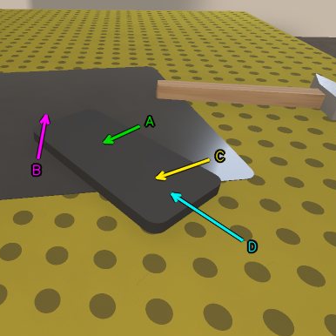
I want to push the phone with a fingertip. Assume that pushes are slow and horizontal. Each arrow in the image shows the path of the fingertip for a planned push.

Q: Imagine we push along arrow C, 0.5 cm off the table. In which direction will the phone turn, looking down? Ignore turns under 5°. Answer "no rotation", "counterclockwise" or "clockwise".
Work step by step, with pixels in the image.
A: The push goes from (208, 160) to (157, 177).
In the image, it goes mostly left.
The center of mass is at (115, 155).
The push's line passes below the center of mass.
Pushing left, below the center of mass, turns it clockwise.
Answer: clockwise
